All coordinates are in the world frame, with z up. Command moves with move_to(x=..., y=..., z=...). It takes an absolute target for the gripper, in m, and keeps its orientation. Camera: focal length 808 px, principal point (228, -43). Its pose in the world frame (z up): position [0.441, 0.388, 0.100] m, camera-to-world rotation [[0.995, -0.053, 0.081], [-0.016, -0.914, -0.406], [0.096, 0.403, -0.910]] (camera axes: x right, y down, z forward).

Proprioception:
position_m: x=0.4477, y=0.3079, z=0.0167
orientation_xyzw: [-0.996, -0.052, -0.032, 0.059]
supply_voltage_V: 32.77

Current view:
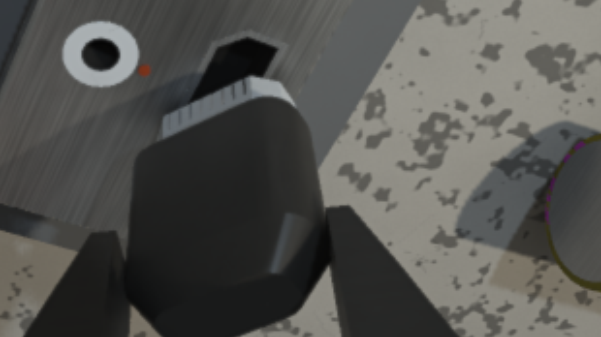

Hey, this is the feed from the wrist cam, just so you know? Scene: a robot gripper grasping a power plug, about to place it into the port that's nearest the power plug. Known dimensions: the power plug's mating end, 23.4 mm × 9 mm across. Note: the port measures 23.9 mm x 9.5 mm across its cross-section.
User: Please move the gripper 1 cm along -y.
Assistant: move_to(x=0.4477, y=0.2979, z=0.0167)
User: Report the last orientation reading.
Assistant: [-0.996, -0.052, -0.032, 0.059]
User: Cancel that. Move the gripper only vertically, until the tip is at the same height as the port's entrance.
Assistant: move_to(x=0.4477, y=0.3079, z=0.0147)
